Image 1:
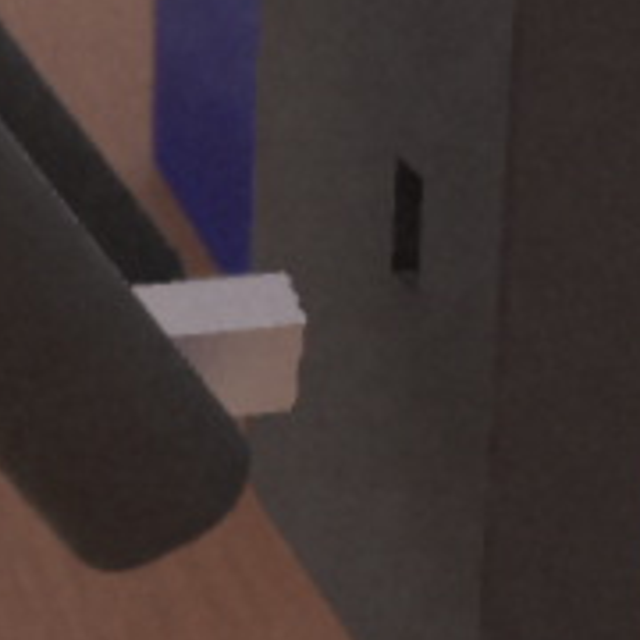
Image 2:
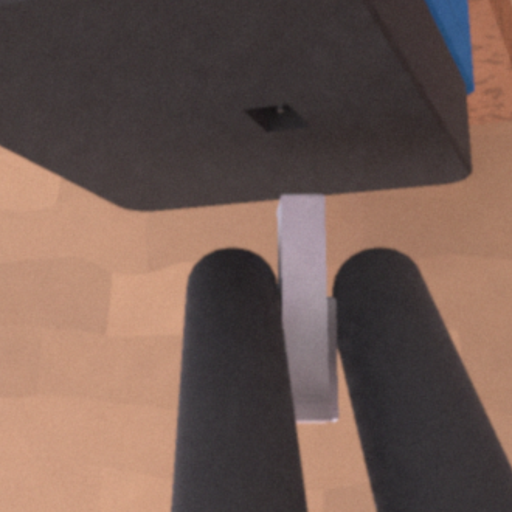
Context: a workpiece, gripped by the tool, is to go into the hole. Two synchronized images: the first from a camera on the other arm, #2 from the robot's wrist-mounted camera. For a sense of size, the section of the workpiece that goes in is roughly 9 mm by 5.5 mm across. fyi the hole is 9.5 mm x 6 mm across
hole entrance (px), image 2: (277, 118)
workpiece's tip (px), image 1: (292, 341)
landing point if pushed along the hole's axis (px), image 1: (402, 333)
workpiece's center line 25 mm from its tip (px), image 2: (303, 398)
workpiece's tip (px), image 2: (300, 201)

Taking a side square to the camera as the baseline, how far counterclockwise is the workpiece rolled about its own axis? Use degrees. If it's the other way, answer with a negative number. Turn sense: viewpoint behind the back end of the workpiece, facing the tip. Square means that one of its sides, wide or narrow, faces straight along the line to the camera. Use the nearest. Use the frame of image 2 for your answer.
-4.5

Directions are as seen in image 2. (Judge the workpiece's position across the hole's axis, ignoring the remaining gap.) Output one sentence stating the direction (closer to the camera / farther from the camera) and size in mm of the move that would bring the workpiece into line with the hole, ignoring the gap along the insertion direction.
Move it 8 mm closer to the camera.

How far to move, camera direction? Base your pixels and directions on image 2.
8 mm toward the camera.
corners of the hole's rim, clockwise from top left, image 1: (396, 153), (423, 179), (417, 300), (391, 271)
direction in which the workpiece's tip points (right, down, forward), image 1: [0.99, -0.08, 0.14]

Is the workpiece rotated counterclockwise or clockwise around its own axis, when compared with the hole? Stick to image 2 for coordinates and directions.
clockwise

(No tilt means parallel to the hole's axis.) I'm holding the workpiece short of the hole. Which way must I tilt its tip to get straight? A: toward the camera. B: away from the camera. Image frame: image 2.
B

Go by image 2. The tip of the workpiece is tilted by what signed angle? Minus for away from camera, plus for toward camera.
+2.1°
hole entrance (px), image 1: (406, 226)
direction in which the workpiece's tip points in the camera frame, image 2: [0.01, -0.96, 0.28]
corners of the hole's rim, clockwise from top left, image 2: (242, 109), (288, 104), (311, 127), (267, 132)
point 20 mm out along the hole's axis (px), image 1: (146, 243)
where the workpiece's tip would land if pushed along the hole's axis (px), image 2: (298, 138)
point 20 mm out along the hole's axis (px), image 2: (279, 276)
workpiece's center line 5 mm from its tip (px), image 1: (227, 347)

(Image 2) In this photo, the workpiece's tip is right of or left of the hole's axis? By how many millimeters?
right, 3 mm

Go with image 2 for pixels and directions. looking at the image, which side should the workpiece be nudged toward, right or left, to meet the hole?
left
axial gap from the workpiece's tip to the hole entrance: 9 mm
